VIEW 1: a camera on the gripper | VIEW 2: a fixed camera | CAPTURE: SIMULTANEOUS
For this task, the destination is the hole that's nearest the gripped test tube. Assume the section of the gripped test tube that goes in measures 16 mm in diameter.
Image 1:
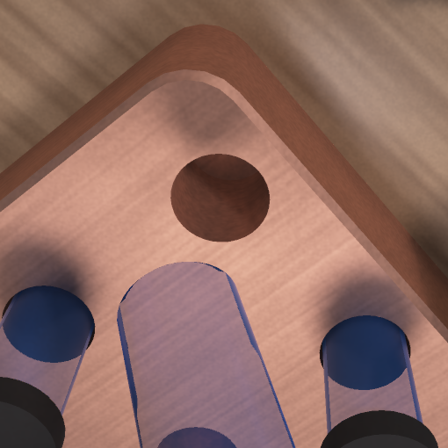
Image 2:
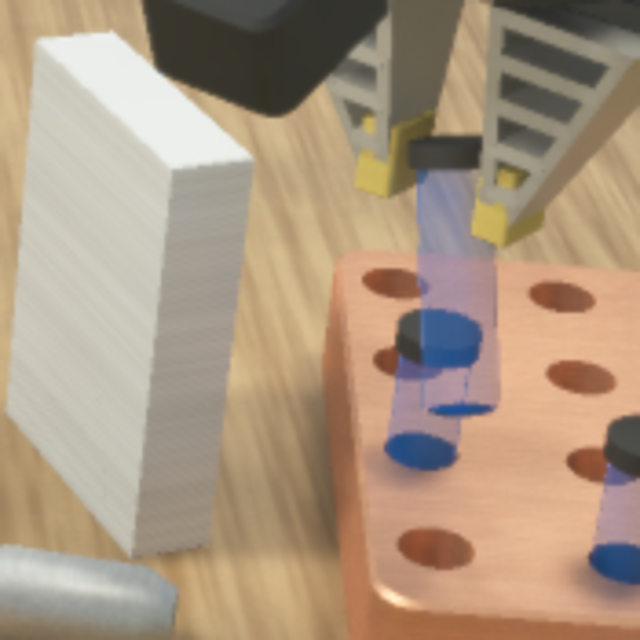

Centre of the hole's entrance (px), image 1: (220, 198)
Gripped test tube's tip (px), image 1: (177, 304)
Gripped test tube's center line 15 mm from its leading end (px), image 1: (201, 391)
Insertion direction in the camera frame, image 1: [0.00, -0.39, 0.92]
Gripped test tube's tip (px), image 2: (461, 410)
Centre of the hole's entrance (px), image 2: (435, 548)
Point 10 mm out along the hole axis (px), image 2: (442, 508)
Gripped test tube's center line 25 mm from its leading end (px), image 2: (458, 291)
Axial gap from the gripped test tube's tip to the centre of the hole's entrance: 36 mm
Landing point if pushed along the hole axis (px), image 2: (437, 558)
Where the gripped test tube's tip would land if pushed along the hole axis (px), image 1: (204, 182)
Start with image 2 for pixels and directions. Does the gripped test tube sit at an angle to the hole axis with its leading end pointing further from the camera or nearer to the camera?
Nearer
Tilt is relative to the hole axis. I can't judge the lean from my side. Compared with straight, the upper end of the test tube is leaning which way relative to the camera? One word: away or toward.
away
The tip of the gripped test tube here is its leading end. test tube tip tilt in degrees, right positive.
10
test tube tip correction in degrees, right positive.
-10
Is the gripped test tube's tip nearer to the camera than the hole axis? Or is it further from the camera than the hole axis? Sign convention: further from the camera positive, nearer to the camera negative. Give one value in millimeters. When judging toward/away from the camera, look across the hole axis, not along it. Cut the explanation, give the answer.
-4
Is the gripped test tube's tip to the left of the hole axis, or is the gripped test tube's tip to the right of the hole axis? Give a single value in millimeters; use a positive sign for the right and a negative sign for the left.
1
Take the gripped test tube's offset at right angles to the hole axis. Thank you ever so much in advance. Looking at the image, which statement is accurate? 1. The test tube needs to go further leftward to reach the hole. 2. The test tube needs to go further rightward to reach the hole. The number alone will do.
1
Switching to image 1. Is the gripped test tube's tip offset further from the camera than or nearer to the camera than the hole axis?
Nearer
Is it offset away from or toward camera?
Toward
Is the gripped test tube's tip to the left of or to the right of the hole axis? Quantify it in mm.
Left, 3 mm
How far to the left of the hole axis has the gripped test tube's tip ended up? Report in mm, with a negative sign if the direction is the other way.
3
